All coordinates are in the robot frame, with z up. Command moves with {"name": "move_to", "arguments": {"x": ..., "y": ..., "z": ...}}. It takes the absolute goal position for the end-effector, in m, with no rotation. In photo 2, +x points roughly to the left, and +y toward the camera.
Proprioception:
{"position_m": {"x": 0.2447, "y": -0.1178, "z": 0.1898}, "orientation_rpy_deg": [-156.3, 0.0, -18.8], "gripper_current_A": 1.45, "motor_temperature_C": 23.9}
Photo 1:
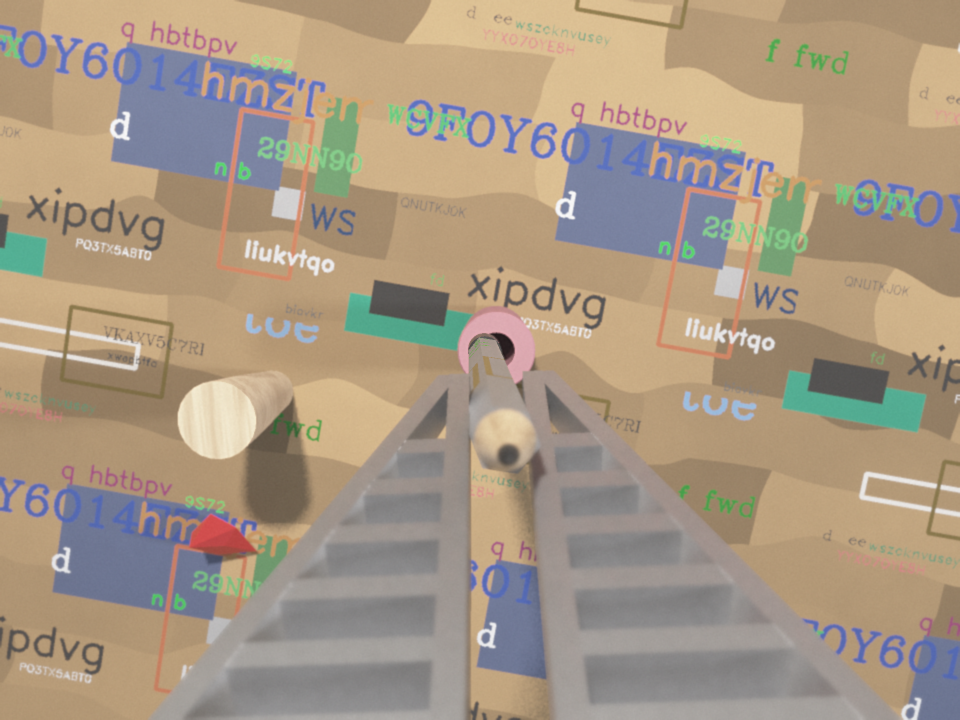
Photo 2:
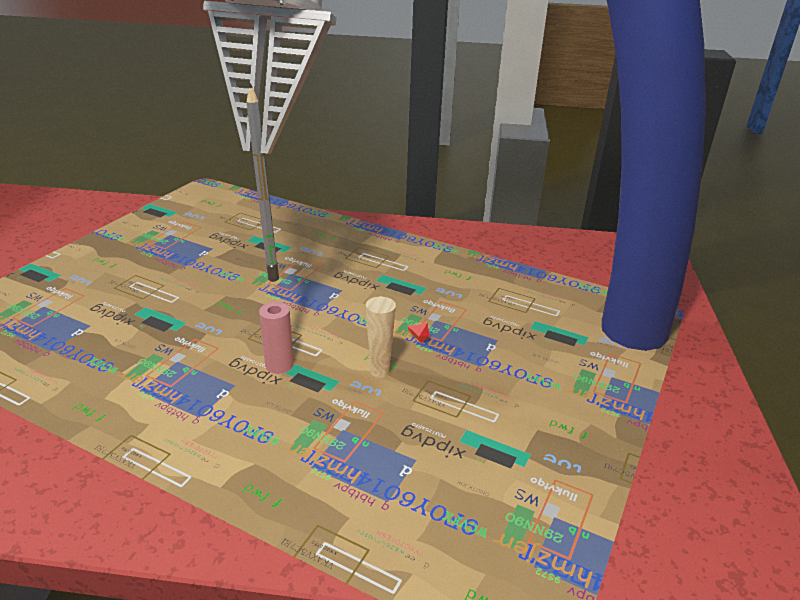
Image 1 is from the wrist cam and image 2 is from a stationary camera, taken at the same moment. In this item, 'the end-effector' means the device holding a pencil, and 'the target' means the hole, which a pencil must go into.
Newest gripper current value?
1.45 A
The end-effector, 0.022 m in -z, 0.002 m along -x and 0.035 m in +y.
{"name": "move_to", "arguments": {"x": 0.2427, "y": -0.0828, "z": 0.1678}}
